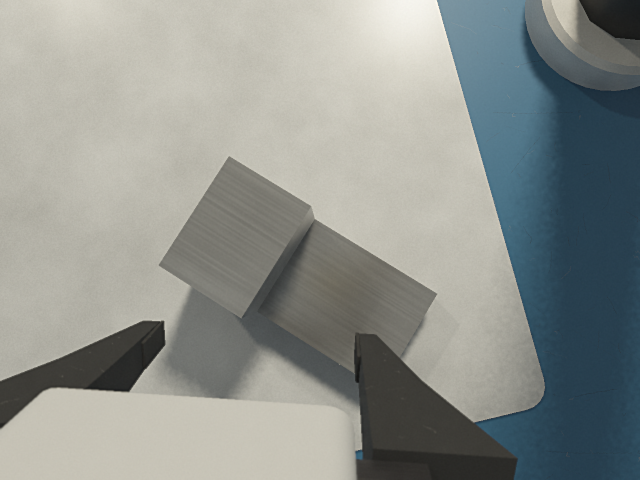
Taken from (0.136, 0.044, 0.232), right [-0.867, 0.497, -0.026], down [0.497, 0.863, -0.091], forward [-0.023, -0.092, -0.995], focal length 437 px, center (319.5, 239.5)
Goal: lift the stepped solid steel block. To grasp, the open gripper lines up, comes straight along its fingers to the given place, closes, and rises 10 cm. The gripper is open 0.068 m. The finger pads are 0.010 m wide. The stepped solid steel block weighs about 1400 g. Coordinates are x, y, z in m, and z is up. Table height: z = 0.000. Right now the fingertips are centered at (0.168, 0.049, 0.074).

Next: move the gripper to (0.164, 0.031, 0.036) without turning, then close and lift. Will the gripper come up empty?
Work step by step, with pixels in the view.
Open fingertips: (187, 282) and (338, 291)
Their height above the table: 0.036 m
Way in: a finger hits the stepped solid steel block at (184, 275).
Answer: Yes.

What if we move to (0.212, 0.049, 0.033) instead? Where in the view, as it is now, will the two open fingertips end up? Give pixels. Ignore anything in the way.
(113, 370) and (264, 380)

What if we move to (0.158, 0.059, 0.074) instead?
(203, 341) and (394, 353)

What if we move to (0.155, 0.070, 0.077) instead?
(223, 367) and (420, 380)

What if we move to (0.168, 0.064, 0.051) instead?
(203, 358) and (370, 368)

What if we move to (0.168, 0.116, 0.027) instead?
(273, 450) and (424, 460)

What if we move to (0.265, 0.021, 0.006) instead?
(25, 361) and (155, 370)

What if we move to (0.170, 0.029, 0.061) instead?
(148, 286) and (322, 296)
